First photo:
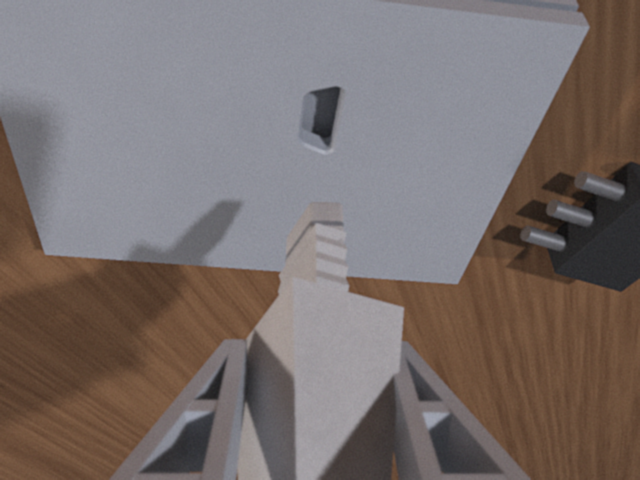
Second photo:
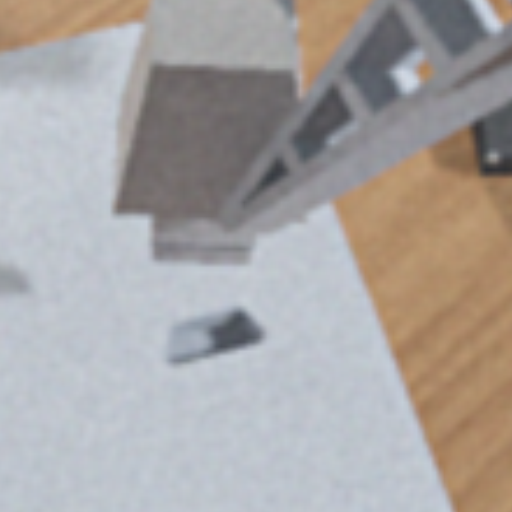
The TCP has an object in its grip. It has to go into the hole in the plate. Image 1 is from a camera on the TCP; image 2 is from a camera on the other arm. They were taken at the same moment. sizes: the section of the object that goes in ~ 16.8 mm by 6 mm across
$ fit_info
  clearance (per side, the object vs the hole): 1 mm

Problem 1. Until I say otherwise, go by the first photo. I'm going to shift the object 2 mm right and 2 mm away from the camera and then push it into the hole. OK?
Not yet. That move goes the wrong way. Twist the object 18° counterclockwise, as seen from its tail end. Move the object 2 mm right and 2 mm towards the camera. Then push it straight in.
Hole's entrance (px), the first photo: (320, 121)
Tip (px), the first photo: (311, 224)
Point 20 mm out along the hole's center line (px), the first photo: (321, 182)
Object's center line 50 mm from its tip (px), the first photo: (311, 471)
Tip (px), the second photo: (201, 249)
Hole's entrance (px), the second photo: (210, 334)
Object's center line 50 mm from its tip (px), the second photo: (219, 71)
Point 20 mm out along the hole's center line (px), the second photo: (216, 281)
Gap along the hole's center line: 29 mm
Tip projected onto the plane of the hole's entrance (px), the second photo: (193, 329)
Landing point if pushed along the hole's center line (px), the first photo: (311, 129)
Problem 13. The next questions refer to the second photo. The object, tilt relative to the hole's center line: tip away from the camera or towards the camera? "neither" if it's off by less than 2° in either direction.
neither
